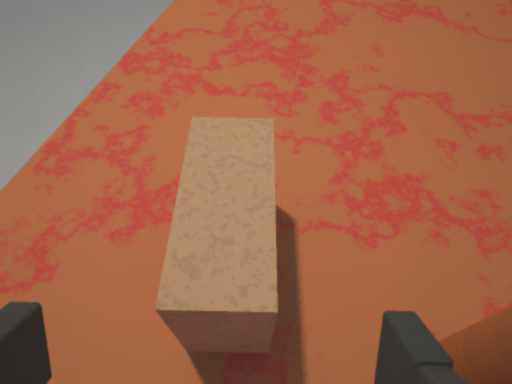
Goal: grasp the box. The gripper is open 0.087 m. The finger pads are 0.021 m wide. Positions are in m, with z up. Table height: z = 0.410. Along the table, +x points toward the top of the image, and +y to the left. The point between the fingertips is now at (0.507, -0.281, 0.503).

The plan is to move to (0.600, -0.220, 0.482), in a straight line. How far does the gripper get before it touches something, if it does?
About 0.070 m

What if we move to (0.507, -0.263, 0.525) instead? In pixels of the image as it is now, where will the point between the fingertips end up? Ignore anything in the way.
(119, 321)

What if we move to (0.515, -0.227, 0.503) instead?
(20, 312)

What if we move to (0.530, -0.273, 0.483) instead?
(198, 287)
